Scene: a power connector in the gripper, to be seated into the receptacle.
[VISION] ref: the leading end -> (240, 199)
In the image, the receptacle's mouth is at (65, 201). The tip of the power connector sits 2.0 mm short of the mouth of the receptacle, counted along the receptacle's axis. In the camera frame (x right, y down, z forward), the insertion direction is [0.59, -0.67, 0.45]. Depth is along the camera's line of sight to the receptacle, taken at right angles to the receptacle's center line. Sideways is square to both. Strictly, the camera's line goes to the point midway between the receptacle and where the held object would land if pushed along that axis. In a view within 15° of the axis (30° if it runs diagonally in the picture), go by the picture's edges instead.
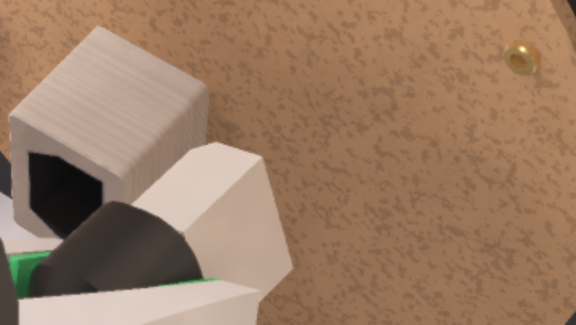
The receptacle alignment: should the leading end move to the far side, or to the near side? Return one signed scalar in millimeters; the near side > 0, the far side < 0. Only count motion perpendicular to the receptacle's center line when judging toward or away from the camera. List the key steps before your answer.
Leading end at (240, 199), receptacle at (65, 201)
Gap along the axis ≈ 2.0 mm
Pushed straight in, it lands at (249, 190)
Its miss has a component of 131.9 px to the near side
Scale that way ≈ 3.5 px/mm
Offset = 131.9 / 3.5 = 37.7 mm
So: -37.7

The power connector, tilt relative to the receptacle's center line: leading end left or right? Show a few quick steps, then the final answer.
Leading end at (240, 199)
10 mm back along its center line: (195, 242)
If it were straight, that would be at (200, 245)
The difference has a component of 5.1 px left
At about 7.25 px/mm, that's 5.1 / 7.25 = 0.7 mm
Its back end leans asin(0.7 / 10) = 4° that way, so its leading end points right
So: right

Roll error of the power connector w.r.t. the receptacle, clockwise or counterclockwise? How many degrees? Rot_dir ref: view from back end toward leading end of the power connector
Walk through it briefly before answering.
Across its leading end, its midline runs from (224, 143) to (256, 253)
Matched to the receptacle, that would run from (246, 153) to (236, 242)
So it's rolled about 22° counterclockwise
So: counterclockwise, 22°
